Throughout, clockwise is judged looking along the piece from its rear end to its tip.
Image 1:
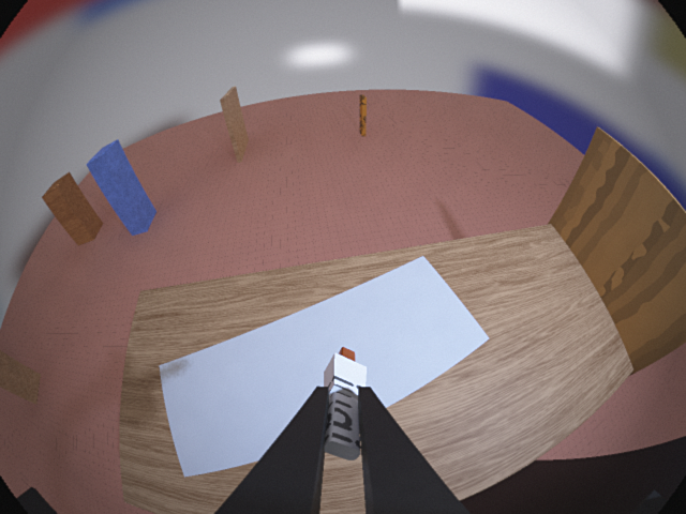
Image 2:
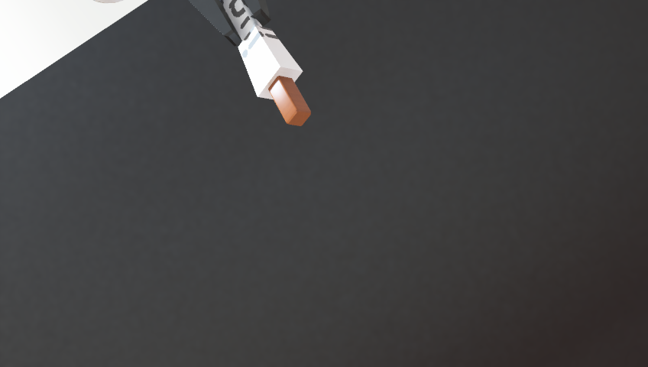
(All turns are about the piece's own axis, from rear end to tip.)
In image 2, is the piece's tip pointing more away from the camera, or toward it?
toward

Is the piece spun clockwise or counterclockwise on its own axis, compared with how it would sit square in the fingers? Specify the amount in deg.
clockwise, 27 degrees

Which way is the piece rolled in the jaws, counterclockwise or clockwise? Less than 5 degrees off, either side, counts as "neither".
clockwise
